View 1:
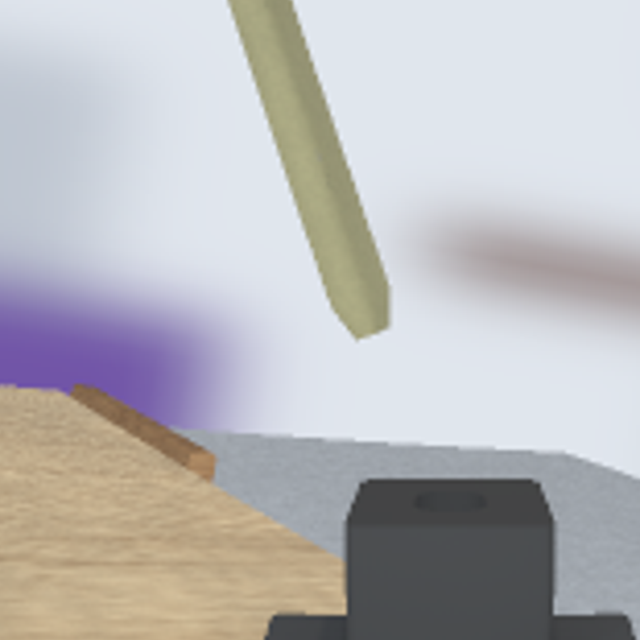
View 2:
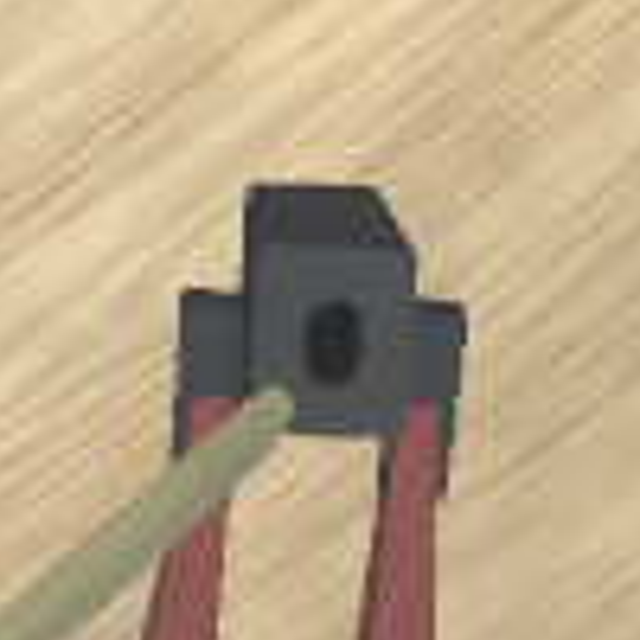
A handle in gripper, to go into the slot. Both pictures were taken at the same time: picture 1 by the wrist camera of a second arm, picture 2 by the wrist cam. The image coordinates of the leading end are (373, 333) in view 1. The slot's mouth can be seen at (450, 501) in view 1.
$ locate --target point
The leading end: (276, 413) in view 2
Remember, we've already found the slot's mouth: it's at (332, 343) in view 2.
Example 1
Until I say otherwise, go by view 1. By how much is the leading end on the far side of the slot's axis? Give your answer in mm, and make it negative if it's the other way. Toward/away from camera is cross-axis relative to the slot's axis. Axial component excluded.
-4.1

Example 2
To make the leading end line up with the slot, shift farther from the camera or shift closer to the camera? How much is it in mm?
Farther, 4.1 mm

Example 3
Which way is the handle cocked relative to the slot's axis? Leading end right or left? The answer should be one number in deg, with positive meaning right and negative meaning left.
+19

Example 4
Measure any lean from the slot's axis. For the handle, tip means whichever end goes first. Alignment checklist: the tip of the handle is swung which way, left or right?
right

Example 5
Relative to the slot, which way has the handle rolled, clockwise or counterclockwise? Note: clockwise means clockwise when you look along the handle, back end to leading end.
Clockwise

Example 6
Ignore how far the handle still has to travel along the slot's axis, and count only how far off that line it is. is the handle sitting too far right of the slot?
no
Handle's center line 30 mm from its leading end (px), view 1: (282, 66)
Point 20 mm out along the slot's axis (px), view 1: (450, 319)
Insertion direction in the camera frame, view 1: [0.00, 1.00, 0.03]
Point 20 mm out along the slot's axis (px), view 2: (344, 384)
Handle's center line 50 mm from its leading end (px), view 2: (132, 539)
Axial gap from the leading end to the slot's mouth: 18.7 mm
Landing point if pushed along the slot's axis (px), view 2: (270, 372)
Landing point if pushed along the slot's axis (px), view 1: (374, 508)
